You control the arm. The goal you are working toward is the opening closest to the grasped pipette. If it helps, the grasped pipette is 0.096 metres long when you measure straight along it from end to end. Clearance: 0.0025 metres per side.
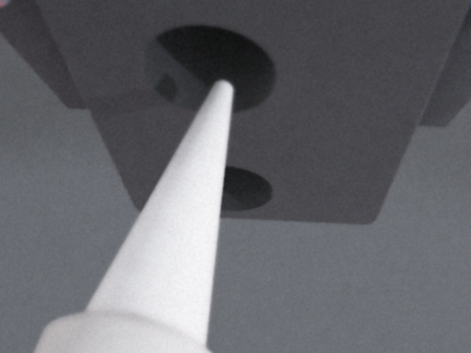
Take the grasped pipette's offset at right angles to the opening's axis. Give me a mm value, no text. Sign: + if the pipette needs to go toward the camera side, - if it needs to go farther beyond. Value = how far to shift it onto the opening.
2

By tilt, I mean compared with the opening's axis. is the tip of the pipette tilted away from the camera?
yes

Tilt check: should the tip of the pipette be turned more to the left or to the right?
left

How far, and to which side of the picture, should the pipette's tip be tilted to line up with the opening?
9° to the left

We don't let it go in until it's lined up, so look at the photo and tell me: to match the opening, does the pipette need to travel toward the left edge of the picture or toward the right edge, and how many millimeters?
Toward the left edge, 2 mm
